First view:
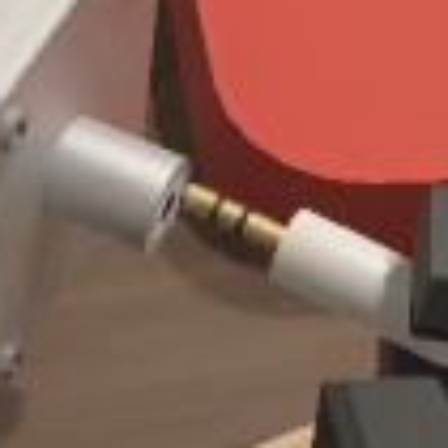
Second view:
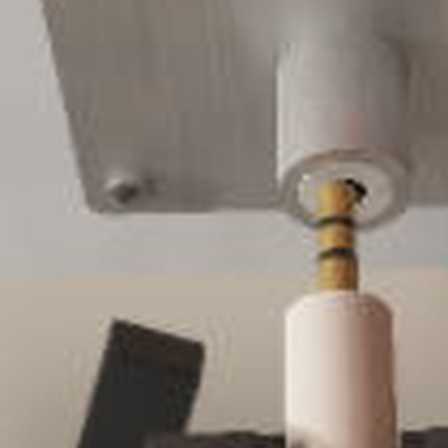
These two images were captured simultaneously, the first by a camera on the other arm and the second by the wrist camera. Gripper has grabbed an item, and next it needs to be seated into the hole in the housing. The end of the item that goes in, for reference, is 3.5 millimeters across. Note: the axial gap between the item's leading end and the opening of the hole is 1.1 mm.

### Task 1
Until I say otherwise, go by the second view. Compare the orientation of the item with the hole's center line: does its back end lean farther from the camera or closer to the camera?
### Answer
farther
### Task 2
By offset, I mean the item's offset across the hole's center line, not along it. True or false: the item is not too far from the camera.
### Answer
True
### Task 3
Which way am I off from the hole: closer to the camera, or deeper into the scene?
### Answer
Closer to the camera.
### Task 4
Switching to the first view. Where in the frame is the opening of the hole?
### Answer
(167, 207)
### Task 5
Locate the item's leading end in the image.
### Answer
(184, 194)
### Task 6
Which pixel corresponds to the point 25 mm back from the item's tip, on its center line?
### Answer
(368, 284)
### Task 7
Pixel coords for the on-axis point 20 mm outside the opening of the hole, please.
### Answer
(318, 272)
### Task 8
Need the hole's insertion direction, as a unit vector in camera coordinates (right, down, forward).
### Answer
[-0.87, -0.42, 0.27]
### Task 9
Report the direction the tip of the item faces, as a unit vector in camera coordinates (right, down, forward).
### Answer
[-0.84, -0.46, 0.29]
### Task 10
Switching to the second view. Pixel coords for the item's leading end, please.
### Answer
(336, 188)
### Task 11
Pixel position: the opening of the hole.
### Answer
(345, 192)
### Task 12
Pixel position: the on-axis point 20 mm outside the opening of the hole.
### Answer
(350, 373)
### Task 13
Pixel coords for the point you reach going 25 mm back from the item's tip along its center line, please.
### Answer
(342, 428)
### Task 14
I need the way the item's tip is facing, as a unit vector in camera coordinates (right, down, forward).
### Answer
[-0.02, -0.90, 0.44]
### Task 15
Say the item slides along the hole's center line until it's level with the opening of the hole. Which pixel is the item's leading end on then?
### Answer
(335, 178)
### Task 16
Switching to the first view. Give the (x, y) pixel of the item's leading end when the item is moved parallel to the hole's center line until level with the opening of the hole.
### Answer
(175, 190)
